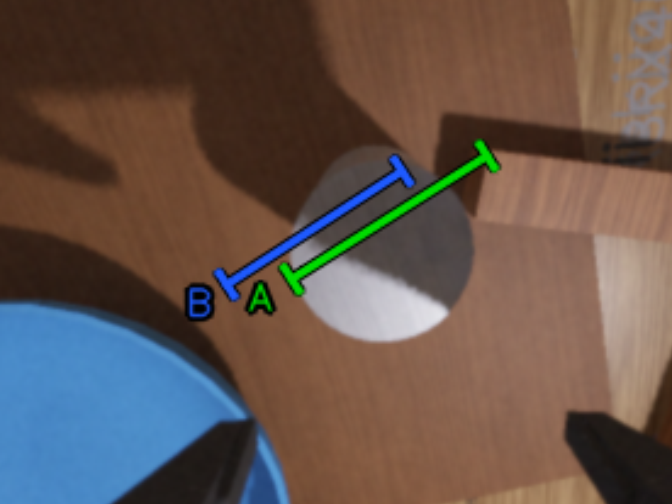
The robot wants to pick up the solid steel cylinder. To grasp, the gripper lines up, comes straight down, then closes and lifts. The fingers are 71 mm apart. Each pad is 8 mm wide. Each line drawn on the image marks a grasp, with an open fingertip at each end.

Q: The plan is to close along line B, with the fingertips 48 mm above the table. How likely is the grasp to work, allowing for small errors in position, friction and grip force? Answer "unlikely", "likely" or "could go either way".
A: unlikely
